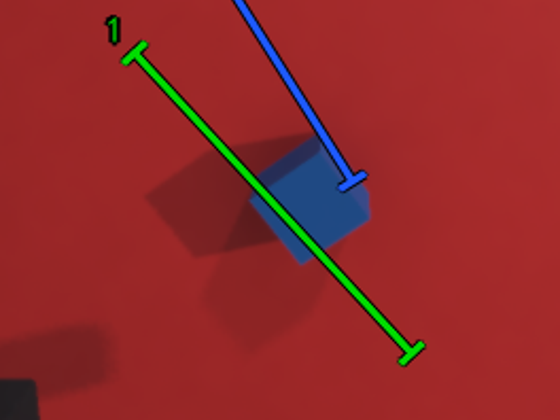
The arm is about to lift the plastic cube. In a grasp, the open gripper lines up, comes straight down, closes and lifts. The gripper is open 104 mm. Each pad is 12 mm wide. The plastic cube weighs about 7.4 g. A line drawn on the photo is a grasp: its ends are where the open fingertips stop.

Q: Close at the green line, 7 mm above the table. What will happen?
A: It's held firmly, and lifts cleanly.
